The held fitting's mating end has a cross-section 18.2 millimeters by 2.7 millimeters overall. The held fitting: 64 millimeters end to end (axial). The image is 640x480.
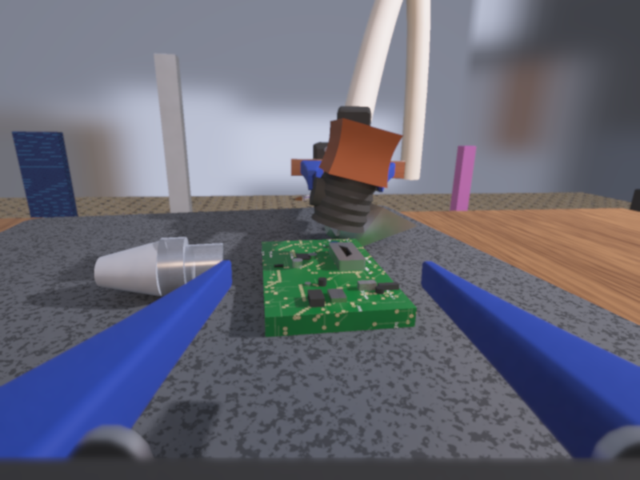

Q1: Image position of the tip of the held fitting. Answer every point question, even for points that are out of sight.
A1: [335, 232]
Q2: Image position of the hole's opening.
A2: [346, 250]
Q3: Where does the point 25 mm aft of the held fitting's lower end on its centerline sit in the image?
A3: [345, 193]
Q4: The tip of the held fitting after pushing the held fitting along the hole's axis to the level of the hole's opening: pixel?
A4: [334, 252]
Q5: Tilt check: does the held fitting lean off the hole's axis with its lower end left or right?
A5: Left
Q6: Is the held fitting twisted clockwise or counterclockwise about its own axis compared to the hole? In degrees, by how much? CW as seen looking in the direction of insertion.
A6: 1.3° clockwise
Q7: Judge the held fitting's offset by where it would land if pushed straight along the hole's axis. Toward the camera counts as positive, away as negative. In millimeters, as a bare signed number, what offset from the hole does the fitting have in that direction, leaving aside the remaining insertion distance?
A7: 3.5
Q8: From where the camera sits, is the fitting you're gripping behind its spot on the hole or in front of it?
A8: In front
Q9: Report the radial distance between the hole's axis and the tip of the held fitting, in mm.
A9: 8.0
